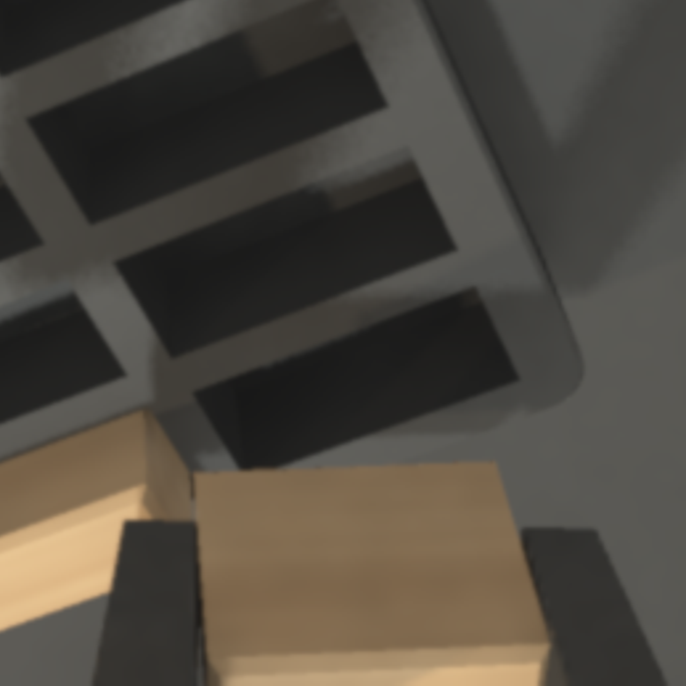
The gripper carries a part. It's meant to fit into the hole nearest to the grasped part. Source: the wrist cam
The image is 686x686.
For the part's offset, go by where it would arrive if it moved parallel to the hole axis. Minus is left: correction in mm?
3 mm
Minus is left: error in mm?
-3 mm
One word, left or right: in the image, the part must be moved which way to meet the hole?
right
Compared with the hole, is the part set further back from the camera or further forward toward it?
Further back
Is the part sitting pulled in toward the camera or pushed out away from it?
Pushed out away from the camera, 4 mm.
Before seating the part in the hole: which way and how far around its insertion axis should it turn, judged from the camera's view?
counterclockwise 24°
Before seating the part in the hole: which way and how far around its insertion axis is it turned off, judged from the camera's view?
clockwise 24°
